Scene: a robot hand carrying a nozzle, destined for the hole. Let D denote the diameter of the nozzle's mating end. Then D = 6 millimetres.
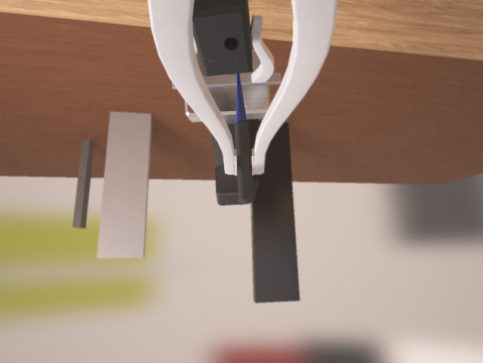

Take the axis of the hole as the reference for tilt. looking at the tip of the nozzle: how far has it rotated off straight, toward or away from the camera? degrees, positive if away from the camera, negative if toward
-10°

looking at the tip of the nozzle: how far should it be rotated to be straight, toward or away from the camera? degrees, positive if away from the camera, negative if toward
+10°

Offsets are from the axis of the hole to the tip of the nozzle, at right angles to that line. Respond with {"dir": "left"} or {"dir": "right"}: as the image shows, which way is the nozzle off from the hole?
{"dir": "right"}

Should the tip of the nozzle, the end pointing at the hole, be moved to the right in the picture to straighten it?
Yes

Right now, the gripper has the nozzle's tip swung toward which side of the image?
Left

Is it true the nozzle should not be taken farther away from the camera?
Yes

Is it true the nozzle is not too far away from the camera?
No
